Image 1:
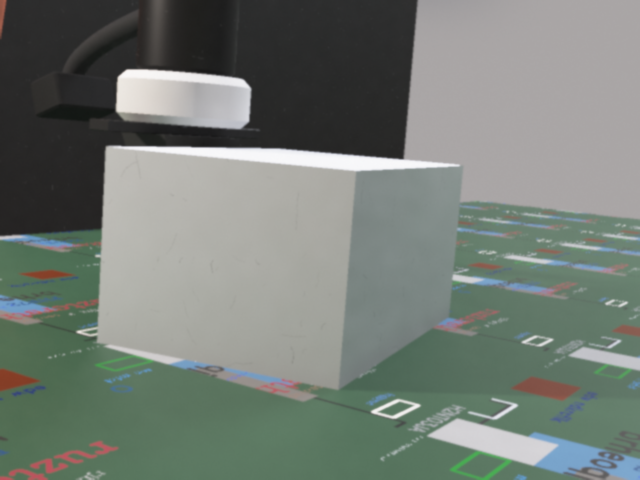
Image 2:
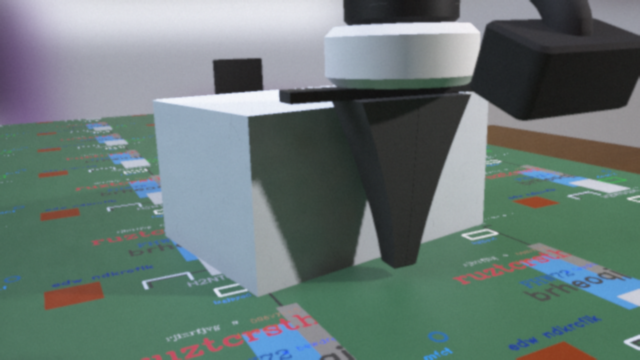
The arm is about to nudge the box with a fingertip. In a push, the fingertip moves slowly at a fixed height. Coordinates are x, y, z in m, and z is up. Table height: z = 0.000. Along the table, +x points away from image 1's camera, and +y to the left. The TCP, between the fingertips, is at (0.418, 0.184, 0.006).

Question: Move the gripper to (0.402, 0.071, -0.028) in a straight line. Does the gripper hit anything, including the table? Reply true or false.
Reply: true
